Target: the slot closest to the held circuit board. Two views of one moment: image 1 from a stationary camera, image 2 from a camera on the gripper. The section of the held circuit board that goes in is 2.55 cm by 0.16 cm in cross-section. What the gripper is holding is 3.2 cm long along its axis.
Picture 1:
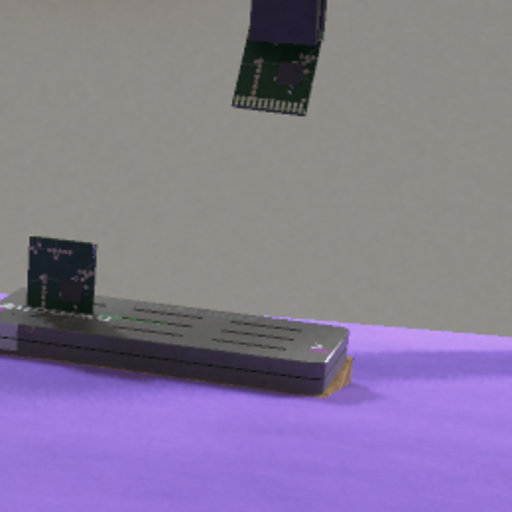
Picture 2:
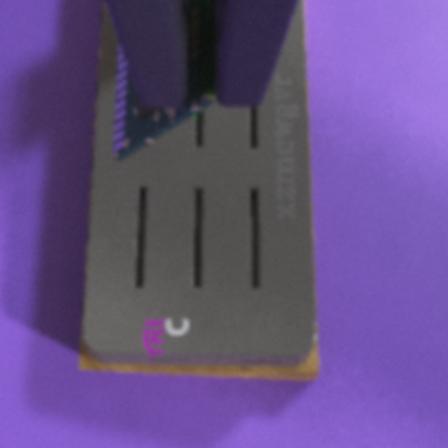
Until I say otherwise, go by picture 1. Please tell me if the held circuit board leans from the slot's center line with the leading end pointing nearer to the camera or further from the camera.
nearer
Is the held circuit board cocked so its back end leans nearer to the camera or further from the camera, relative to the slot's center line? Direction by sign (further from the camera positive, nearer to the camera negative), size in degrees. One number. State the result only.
+31.4
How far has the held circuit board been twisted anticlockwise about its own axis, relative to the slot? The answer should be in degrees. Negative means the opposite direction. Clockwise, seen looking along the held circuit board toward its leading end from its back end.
+0.7
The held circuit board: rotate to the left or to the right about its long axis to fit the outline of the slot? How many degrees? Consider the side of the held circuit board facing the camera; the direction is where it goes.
left, 0.7°
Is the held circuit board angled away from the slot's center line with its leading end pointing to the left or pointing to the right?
left
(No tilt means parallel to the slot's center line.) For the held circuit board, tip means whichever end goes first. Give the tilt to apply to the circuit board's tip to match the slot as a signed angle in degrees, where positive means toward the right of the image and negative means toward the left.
+7.2°
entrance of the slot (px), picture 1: (249, 344)
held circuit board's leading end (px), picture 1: (268, 111)
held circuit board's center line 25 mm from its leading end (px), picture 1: (283, 44)
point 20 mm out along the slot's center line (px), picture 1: (253, 288)
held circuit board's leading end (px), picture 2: (119, 96)
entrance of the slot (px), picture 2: (140, 236)
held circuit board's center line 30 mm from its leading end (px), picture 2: (205, 34)
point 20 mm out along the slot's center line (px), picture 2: (136, 208)
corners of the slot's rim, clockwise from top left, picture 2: (138, 187), (146, 187), (142, 286), (134, 286)
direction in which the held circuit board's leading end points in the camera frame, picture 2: [-0.53, 0.38, 0.76]
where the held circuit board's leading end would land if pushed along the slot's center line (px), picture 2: (140, 236)
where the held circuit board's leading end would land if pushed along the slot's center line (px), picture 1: (249, 344)
